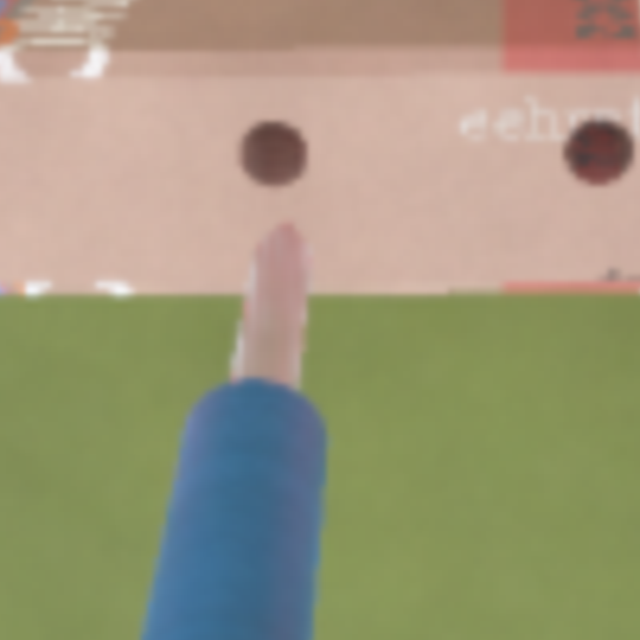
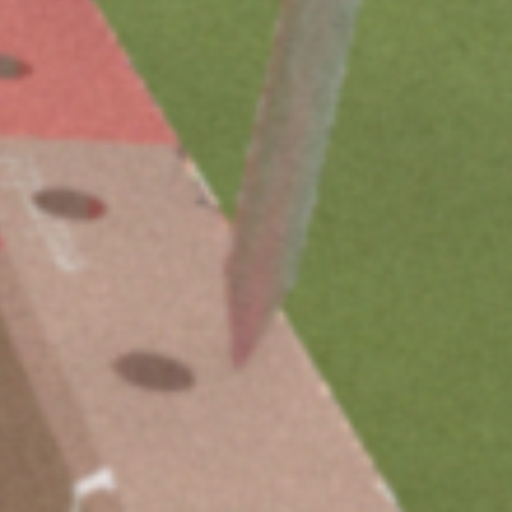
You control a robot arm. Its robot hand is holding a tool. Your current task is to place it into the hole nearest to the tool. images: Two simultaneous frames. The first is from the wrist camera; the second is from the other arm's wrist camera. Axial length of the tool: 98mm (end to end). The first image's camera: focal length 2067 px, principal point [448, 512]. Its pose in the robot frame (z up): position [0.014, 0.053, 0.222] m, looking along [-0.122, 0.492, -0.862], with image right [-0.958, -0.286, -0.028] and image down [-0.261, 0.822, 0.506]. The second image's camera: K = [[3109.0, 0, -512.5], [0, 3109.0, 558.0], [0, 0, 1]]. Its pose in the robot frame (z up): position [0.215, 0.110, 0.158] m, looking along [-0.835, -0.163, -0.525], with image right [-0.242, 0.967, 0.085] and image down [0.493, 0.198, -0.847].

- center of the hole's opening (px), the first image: [273, 154]
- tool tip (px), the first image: [287, 224]
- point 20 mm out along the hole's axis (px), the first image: [246, 249]
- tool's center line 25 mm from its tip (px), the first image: [268, 354]
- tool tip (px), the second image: [237, 368]
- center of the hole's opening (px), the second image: [154, 371]
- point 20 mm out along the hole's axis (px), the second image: [213, 109]
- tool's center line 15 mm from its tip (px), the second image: [282, 171]
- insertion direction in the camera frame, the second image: [-0.08, 0.85, 0.52]
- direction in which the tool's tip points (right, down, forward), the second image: [-0.09, 0.87, 0.49]
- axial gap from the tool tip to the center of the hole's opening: 0.2 mm
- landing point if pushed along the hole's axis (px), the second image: [237, 370]
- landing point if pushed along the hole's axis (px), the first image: [287, 223]
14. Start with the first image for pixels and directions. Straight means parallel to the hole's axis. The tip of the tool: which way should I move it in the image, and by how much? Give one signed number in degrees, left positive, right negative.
-2.2°
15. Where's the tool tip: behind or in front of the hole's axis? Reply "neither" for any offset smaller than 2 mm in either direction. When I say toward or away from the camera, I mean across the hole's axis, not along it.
behind
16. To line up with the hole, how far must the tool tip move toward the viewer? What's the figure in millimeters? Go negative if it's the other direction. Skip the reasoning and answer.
5.7
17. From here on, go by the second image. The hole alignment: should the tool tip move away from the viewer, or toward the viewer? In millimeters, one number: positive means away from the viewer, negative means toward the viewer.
-3.0
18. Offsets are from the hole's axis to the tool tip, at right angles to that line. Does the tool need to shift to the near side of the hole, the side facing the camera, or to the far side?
near
